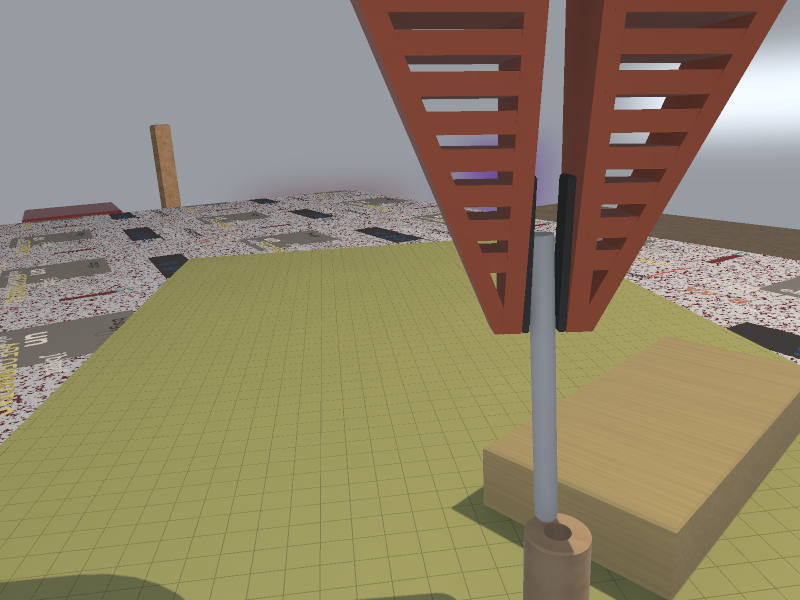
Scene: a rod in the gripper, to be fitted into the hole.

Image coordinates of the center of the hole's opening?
(557, 531)
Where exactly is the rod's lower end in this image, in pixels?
(546, 520)
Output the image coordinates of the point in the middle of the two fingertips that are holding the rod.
(540, 328)
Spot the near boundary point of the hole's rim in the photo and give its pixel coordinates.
(557, 540)
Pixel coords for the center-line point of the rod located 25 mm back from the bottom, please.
(543, 398)
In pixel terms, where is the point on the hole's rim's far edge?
(557, 523)
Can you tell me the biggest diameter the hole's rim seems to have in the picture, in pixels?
29 px
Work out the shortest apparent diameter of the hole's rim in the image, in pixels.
17 px
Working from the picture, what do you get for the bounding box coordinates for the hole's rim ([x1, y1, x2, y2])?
[543, 522, 571, 540]
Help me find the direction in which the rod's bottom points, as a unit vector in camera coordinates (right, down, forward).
[0.08, 0.96, 0.26]
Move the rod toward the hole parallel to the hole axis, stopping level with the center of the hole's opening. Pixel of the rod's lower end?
(546, 524)
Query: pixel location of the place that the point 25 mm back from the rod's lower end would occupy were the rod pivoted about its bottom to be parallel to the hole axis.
(549, 398)
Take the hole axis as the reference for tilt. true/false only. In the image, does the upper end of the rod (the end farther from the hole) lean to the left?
true
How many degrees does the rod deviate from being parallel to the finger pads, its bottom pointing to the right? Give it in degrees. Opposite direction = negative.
4
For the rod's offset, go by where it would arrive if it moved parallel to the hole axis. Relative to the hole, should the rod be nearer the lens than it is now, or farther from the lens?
Nearer
